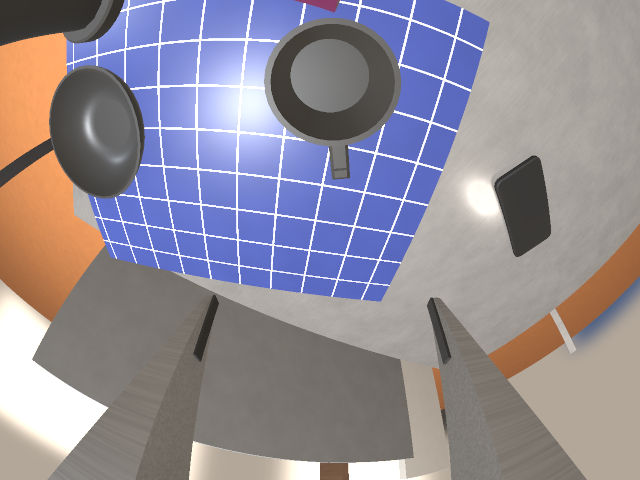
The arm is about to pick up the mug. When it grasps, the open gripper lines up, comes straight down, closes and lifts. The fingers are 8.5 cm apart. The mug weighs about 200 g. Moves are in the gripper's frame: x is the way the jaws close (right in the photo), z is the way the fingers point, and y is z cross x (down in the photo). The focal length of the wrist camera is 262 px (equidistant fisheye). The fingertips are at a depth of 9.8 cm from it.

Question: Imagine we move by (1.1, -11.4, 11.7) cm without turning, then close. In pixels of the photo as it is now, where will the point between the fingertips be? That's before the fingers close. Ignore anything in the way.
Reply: (343, 15)

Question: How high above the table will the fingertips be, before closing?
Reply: 5.6 cm

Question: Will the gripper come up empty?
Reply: Yes.

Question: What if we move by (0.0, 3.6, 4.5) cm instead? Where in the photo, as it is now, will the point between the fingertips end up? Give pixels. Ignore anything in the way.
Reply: (323, 281)

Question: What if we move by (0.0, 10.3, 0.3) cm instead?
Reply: (321, 386)
